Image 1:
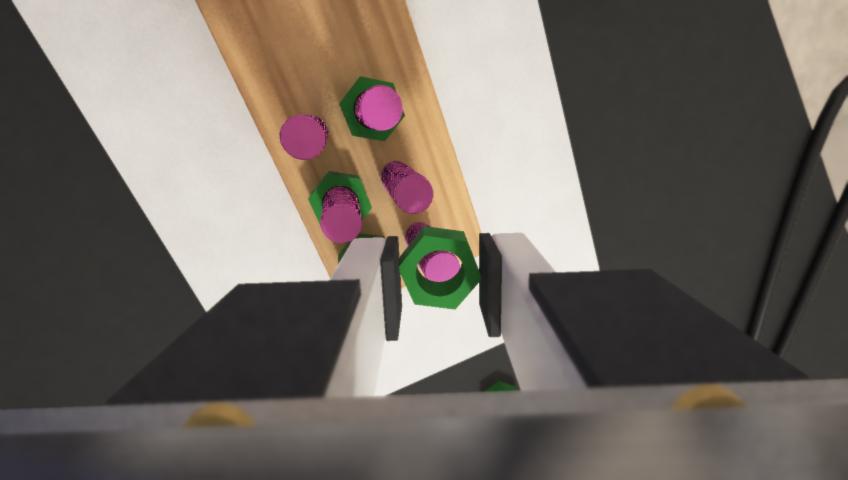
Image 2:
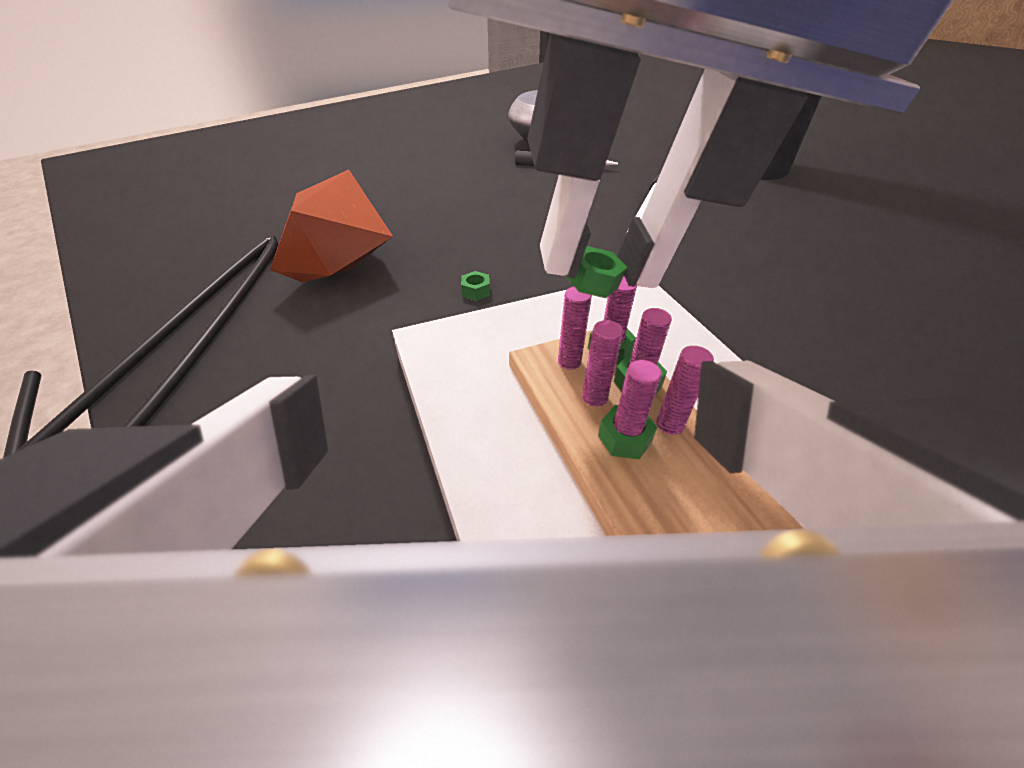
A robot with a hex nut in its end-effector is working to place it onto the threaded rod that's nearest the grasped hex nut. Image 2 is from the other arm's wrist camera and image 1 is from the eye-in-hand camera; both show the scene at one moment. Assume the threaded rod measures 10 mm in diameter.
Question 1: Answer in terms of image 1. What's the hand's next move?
Tilt the hex nut's back end 11° right, pivoting on its leading end. Move the hex nut 3 mm right and 5 mm toward the bottom of the picture. Then push it straight on.
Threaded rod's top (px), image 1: (442, 270)
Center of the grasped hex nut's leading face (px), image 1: (439, 260)
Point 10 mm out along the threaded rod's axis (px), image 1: (452, 284)
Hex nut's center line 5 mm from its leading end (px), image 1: (439, 268)
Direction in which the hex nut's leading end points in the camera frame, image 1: [-0.01, -0.29, 0.96]
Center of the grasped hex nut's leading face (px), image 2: (591, 282)
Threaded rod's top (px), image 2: (578, 293)
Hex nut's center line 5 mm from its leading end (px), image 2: (596, 270)
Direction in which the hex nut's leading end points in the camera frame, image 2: [-0.19, 0.70, 0.69]
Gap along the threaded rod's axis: 8 mm
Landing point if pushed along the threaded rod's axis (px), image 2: (588, 302)
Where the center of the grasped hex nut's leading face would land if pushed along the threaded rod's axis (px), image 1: (431, 250)

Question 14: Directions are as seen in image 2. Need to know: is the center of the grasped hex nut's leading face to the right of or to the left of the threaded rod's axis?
Right

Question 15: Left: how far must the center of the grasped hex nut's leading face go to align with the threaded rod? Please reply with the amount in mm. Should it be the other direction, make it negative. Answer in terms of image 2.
4
